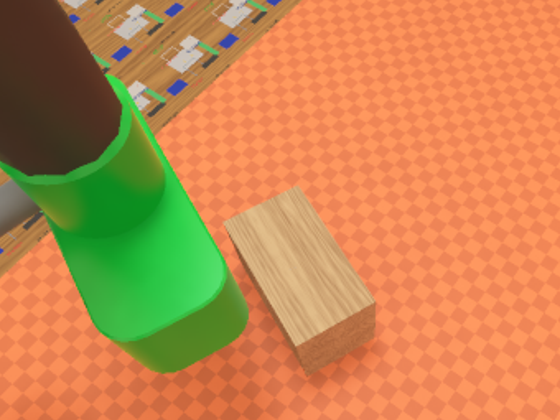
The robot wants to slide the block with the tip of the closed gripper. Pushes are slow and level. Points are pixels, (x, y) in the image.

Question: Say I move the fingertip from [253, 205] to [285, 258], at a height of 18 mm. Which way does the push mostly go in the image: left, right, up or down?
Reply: down

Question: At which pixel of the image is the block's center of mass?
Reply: [302, 283]

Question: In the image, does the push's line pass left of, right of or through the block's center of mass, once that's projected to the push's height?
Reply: Through it

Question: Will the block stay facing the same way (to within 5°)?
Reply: Yes
